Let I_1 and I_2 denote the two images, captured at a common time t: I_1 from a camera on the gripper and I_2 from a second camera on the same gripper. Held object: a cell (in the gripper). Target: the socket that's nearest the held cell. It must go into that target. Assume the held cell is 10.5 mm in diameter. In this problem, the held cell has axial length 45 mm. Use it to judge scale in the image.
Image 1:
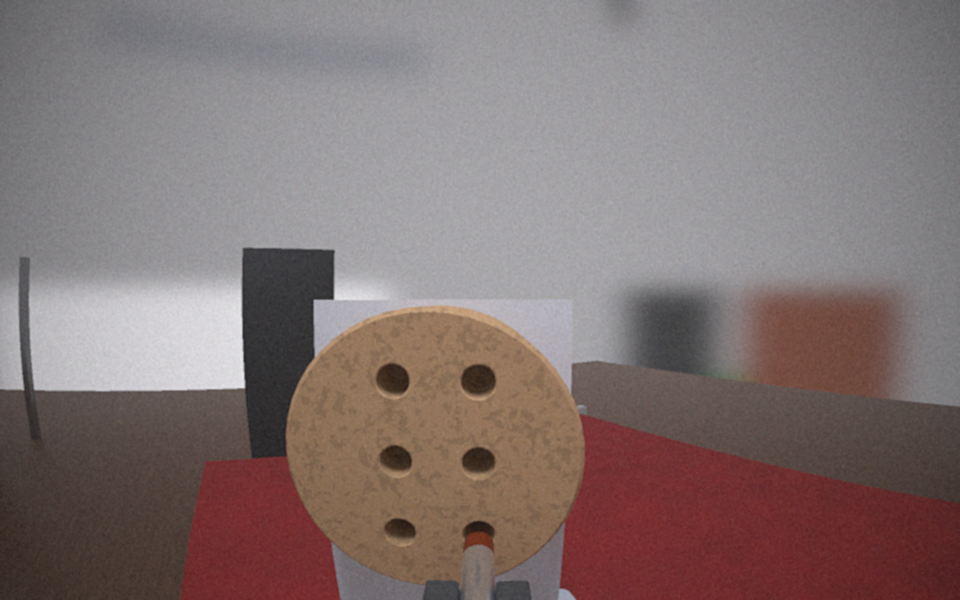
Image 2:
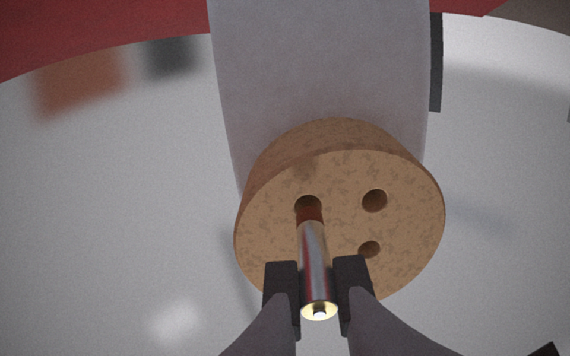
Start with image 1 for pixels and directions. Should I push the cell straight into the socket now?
Yes. It's lined up and straight, so push it straight in.
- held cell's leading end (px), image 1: (478, 543)
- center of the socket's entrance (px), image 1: (478, 535)
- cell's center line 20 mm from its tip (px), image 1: (478, 575)
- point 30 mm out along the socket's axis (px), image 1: (477, 582)
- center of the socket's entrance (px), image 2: (308, 206)
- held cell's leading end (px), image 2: (309, 216)
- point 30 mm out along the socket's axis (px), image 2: (313, 258)
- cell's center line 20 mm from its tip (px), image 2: (313, 251)
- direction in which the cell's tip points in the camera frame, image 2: [0.00, -0.48, 0.88]
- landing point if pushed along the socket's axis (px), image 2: (308, 207)
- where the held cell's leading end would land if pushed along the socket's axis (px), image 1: (478, 534)
